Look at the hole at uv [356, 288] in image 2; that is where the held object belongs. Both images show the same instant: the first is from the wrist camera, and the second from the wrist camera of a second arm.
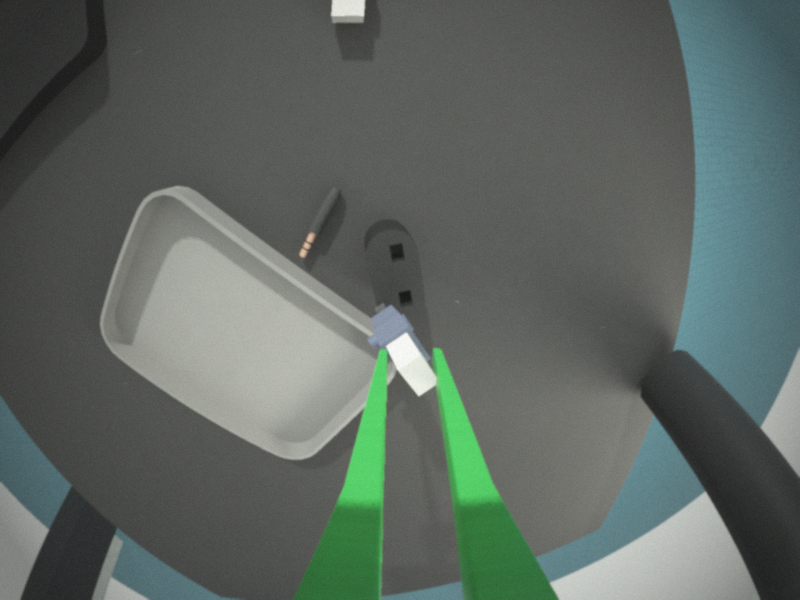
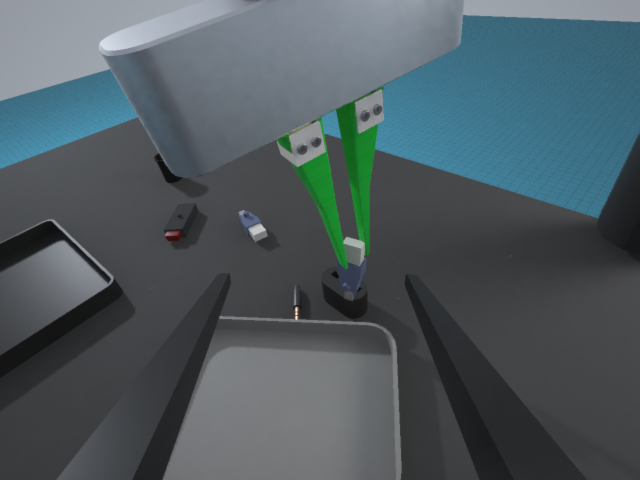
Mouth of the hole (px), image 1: (405, 298)
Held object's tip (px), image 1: (382, 310)
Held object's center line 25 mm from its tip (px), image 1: (397, 336)
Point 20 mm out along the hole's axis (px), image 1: (412, 318)
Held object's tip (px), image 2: (349, 298)
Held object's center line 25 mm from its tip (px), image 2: (351, 273)
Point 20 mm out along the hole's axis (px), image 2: (355, 270)
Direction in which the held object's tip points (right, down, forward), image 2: [-0.01, 0.82, 0.57]
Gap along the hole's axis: 1 mm
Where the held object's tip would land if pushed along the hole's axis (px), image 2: (349, 298)
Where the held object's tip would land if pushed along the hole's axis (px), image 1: (382, 310)
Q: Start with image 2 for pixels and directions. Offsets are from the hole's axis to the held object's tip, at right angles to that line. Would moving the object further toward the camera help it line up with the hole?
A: No
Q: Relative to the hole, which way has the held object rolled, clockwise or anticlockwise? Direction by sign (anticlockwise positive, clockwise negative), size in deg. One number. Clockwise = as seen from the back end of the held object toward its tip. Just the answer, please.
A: 21
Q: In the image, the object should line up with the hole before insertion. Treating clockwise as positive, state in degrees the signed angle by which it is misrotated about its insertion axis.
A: -21°
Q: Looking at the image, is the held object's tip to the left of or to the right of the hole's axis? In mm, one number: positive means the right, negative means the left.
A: -6
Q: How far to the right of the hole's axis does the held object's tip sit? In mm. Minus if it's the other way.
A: -6
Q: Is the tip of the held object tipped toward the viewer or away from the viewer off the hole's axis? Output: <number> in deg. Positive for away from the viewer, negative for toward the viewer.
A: -6
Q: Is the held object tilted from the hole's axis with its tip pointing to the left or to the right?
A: Left
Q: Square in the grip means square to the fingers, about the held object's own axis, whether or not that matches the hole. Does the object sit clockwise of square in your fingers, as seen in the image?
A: No
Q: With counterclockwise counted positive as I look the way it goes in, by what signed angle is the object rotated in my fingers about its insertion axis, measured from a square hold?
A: 31°
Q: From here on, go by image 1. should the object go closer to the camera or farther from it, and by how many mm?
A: closer to the camera, 3 mm
